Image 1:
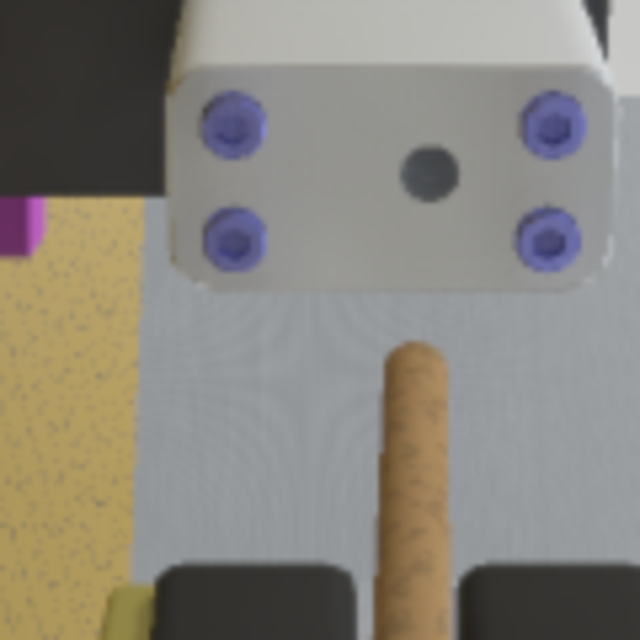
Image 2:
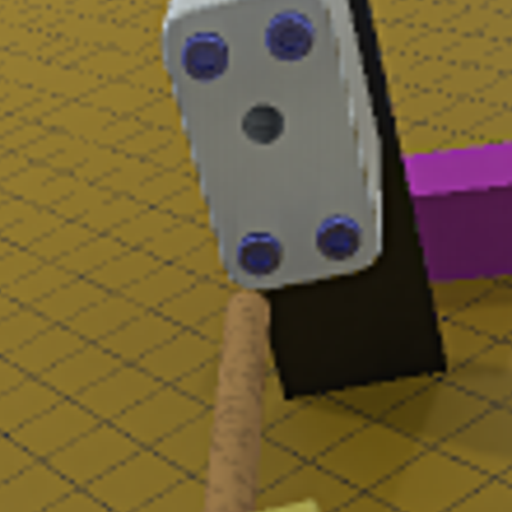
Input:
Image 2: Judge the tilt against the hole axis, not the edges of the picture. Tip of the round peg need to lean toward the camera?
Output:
No

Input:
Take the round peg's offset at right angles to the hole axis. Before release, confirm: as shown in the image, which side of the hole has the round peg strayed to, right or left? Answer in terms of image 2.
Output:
Right

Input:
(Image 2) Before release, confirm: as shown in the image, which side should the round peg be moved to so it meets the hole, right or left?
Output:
Left

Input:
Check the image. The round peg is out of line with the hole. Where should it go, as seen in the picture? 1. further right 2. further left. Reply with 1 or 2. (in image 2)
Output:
2

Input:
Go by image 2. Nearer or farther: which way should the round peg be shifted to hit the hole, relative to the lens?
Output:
Nearer

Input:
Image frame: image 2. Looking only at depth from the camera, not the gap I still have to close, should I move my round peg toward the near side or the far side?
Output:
Toward the near side.

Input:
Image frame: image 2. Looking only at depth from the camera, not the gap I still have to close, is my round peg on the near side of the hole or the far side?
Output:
It's on the far side.
